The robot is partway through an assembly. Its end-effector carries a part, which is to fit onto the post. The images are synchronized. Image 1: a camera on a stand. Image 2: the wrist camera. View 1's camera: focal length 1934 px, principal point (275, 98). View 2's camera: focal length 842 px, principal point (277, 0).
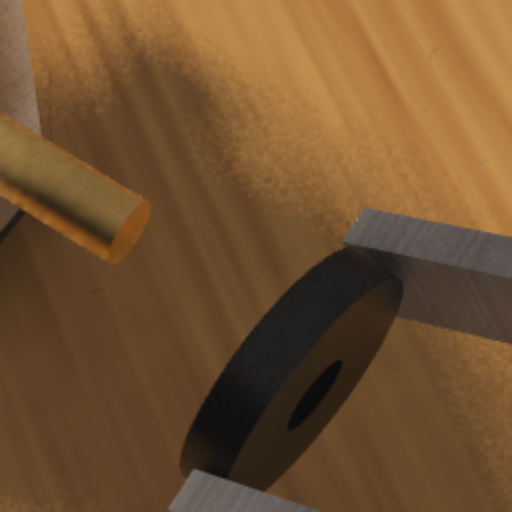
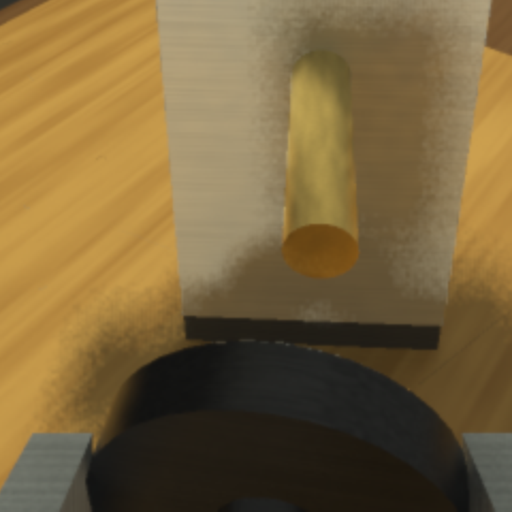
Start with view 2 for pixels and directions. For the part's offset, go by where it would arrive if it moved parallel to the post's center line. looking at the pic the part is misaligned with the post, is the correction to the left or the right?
to the right

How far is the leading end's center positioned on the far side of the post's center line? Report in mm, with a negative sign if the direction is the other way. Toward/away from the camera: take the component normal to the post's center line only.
3.6

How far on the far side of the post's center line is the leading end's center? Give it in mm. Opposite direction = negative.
3.6

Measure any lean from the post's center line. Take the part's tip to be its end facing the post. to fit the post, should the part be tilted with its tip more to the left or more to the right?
left

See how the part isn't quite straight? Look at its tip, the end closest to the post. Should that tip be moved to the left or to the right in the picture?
Left

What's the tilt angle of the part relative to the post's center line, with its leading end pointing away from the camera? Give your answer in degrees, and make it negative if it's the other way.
0
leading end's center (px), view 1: (272, 361)
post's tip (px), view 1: (129, 232)
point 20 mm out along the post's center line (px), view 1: (236, 298)
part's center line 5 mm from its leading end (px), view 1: (297, 381)
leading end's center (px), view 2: (283, 458)
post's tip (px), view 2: (320, 251)
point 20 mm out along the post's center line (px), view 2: (319, 371)
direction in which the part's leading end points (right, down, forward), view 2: [0.15, -0.51, 0.85]
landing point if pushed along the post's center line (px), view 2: (291, 267)
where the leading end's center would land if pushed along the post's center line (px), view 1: (114, 263)
